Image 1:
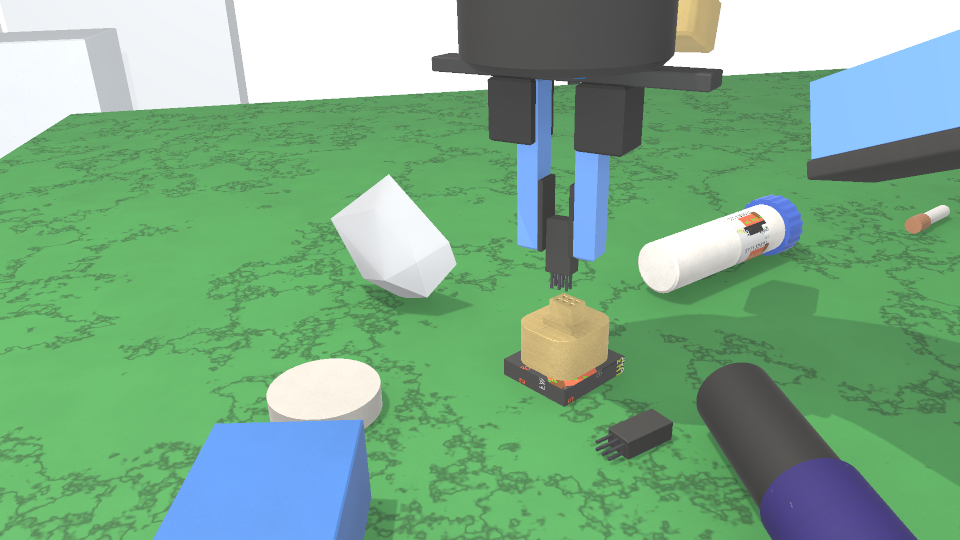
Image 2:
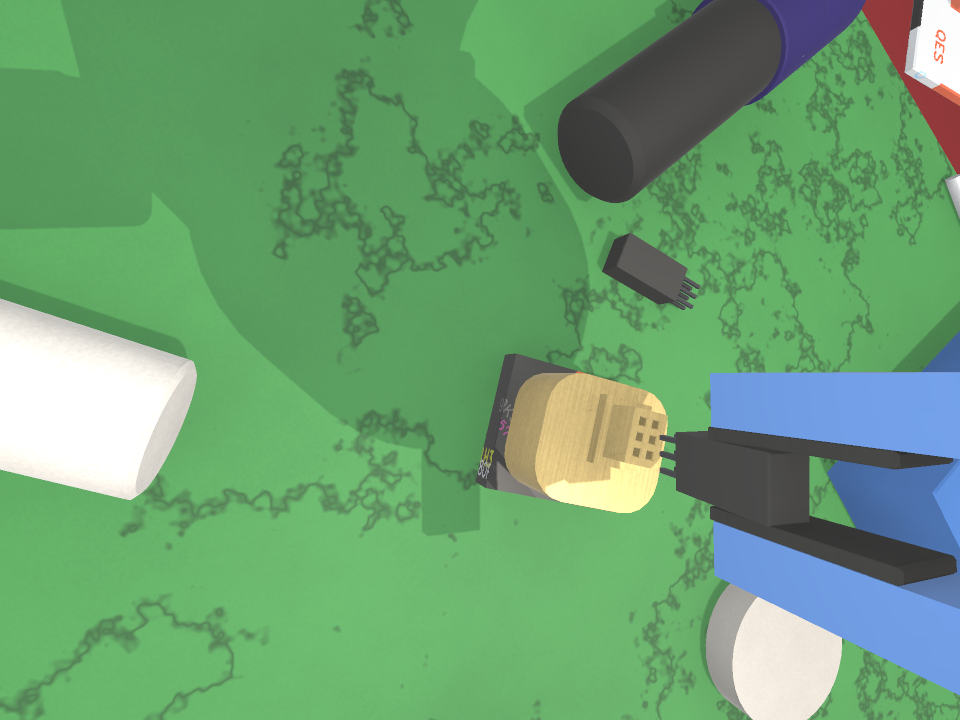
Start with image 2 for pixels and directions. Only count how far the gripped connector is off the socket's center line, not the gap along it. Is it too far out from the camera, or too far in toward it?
Too far out from the camera, 1.9 mm.
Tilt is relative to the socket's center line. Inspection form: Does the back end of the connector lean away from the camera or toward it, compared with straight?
The back end leans 4° toward the camera.
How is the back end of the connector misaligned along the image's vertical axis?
Tilted down
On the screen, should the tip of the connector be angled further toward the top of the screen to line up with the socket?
No
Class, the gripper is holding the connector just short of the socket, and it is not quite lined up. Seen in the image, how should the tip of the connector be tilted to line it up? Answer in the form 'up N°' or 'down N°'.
down 2°
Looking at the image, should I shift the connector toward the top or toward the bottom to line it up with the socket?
Shift it toward the top of the image.
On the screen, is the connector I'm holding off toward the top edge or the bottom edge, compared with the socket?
bottom
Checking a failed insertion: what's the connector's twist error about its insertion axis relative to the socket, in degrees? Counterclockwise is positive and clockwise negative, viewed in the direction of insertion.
15°
